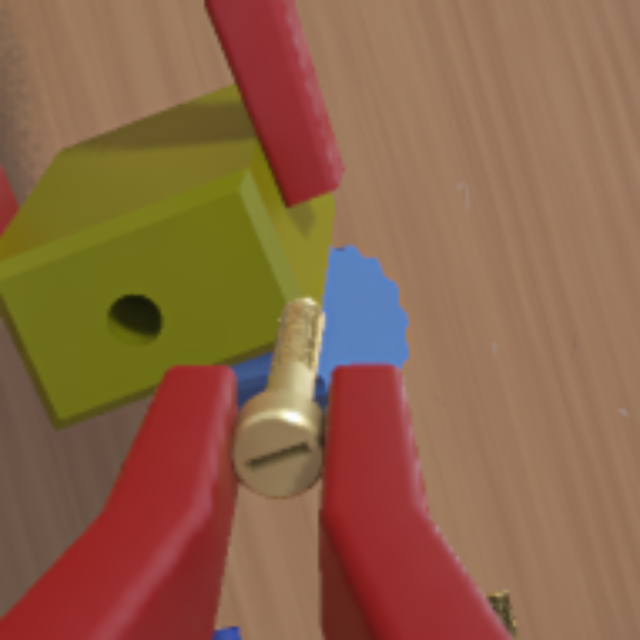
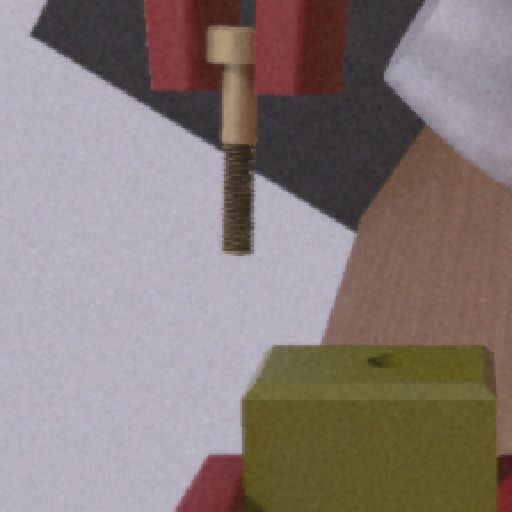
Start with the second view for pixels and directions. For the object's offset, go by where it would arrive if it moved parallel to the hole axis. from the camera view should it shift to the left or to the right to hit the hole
to the right
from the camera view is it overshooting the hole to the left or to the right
to the left
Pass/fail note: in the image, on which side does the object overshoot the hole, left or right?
Left
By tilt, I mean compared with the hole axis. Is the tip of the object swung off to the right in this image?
No.
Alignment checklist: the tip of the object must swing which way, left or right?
right
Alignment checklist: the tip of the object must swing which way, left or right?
right
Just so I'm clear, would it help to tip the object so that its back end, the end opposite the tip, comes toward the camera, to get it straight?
Yes
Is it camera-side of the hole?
No.
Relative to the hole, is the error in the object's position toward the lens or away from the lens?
Away from the lens
